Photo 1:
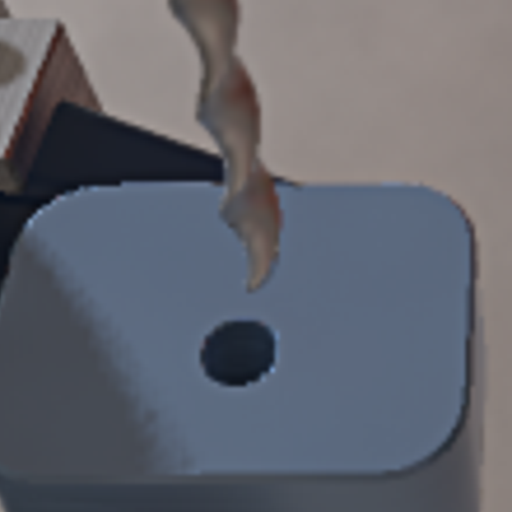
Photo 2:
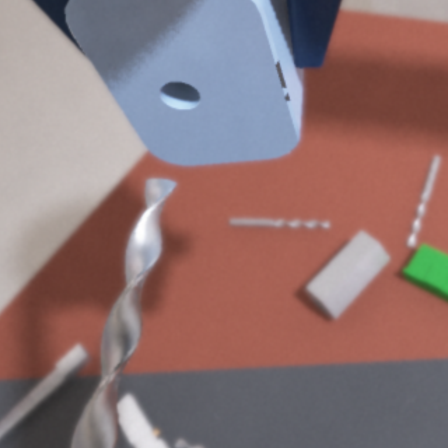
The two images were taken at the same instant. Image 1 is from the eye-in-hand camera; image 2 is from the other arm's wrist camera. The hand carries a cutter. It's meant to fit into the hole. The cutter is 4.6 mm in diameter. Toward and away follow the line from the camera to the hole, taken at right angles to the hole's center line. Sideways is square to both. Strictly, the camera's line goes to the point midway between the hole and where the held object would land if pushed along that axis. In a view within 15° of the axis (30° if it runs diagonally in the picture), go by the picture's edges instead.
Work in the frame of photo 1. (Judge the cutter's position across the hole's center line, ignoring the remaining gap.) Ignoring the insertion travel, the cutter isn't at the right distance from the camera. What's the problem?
It's too close to the camera.
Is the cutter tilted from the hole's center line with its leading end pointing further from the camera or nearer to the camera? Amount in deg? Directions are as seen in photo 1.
0°
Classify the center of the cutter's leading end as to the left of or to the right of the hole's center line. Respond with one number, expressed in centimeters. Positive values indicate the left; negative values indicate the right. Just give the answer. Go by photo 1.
-0.32
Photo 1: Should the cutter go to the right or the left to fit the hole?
It should go to the left.
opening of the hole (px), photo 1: [240, 351]
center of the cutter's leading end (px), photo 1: [262, 268]
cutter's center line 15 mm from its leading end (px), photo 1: [235, 147]
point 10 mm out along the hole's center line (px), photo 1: [223, 283]
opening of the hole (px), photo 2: [180, 95]
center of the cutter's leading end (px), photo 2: [161, 182]
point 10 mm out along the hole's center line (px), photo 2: [167, 143]
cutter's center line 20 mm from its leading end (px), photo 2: [127, 313]
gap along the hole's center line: 1.42 cm
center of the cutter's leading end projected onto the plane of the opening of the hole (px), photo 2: [179, 112]
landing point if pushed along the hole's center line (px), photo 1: [284, 367]
